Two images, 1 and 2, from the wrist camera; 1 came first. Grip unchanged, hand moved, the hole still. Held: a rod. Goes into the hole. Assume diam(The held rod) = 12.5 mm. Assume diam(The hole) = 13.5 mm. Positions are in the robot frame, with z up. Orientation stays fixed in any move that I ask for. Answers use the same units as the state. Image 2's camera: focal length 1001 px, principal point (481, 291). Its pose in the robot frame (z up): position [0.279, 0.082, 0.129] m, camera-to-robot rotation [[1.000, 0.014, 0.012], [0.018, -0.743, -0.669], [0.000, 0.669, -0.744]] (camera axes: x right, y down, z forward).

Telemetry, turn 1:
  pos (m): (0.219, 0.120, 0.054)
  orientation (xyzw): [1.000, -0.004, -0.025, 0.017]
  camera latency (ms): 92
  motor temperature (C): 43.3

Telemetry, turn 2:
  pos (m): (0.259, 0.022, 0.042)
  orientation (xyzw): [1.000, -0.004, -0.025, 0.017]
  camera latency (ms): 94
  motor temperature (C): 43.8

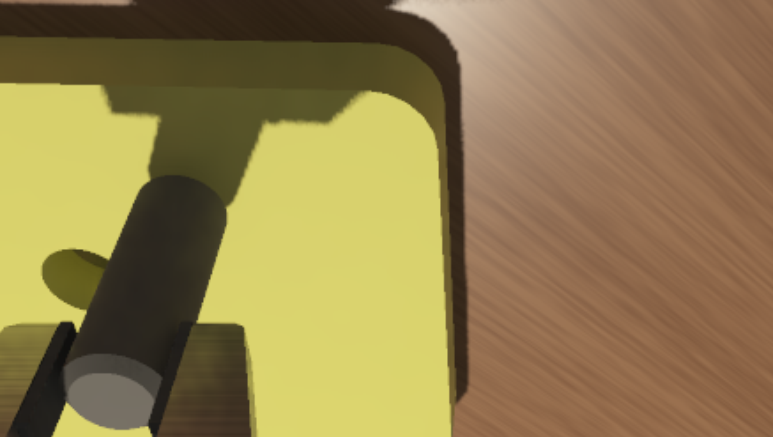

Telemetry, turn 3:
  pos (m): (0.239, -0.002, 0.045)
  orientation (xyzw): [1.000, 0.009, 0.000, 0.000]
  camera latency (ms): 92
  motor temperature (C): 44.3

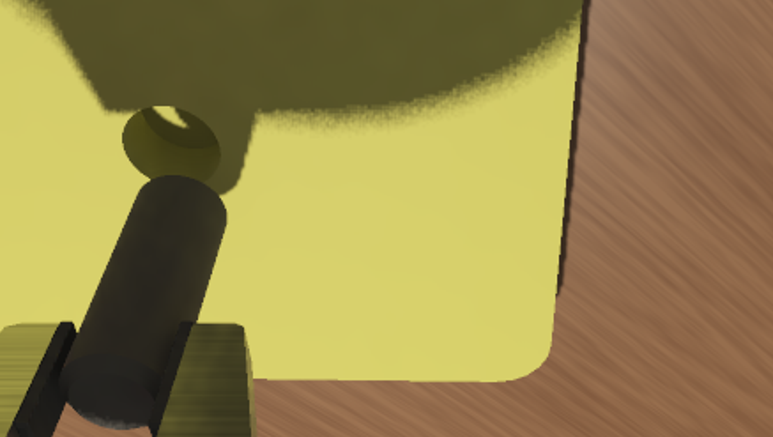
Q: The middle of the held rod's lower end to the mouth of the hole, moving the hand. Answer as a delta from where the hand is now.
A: (-0.002, 0.005, -0.006)
